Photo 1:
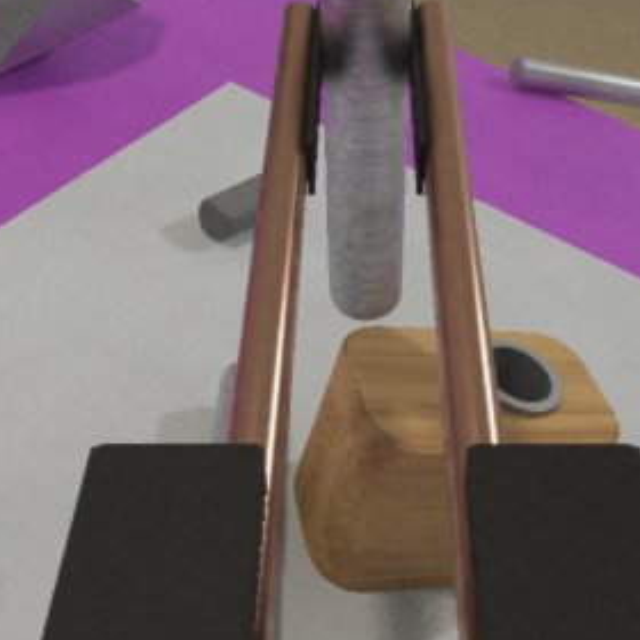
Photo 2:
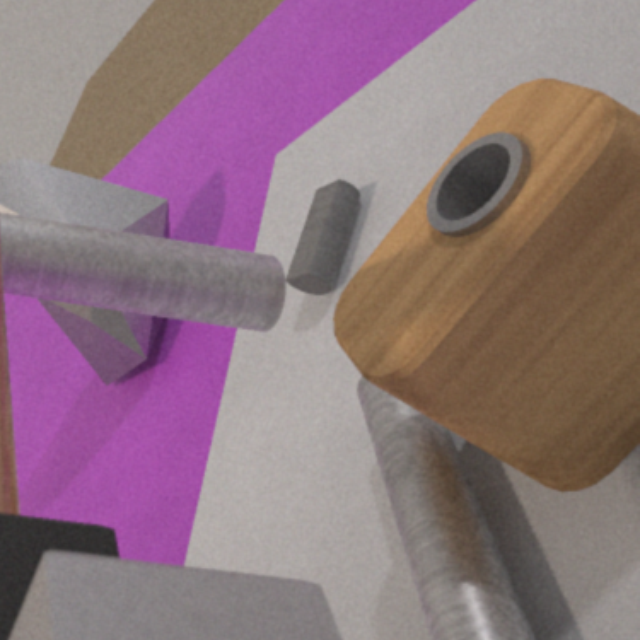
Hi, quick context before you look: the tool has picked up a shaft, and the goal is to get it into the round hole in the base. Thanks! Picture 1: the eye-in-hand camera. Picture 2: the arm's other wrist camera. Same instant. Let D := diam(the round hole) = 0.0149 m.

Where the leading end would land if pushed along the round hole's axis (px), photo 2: [324, 328]
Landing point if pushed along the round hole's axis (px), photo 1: [346, 341]
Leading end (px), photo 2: [266, 293]
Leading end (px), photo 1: [365, 289]

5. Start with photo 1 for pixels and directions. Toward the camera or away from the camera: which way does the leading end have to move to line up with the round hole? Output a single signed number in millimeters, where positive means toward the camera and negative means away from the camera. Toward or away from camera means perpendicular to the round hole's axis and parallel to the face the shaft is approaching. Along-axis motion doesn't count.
-14.6

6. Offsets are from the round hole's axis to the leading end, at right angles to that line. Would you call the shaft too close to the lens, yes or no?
Yes
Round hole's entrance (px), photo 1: [517, 373]

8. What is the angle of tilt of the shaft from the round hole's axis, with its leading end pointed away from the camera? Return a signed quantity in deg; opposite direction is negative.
19

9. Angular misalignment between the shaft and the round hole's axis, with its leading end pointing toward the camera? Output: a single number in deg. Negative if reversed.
-19
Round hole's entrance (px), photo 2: [471, 181]
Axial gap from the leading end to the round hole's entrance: 12.9 mm
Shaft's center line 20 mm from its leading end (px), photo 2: [162, 277]
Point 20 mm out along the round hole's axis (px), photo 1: [551, 295]

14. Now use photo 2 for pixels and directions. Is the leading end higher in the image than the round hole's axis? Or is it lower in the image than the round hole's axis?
Lower

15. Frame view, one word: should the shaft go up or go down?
up
